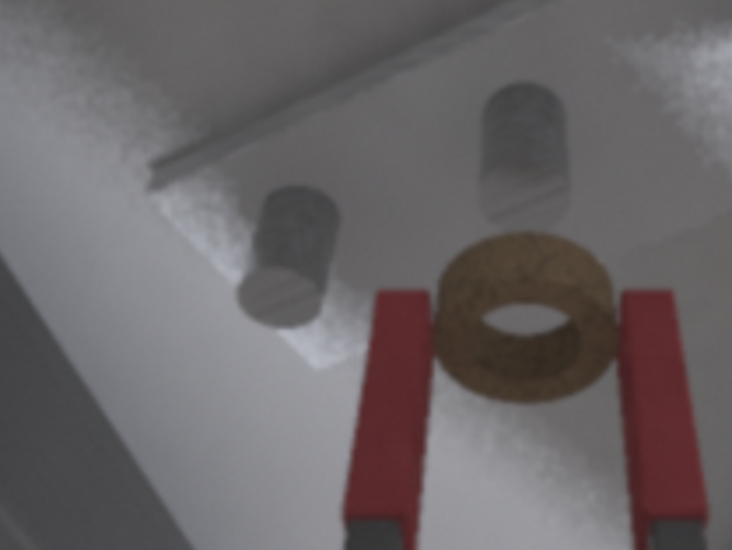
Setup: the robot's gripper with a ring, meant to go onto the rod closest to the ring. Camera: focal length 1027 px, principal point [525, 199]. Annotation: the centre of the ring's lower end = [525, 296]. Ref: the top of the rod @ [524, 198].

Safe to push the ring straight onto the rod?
Yes. It's lined up and straight, so slide it straight on.
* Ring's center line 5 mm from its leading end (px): [525, 321]
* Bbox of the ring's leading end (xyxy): [437, 230, 613, 356]
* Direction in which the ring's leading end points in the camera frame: [0.00, -0.63, 0.77]
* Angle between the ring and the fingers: 0°
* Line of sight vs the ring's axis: 45°
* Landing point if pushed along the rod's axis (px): [525, 197]
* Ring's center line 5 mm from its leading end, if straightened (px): [525, 321]
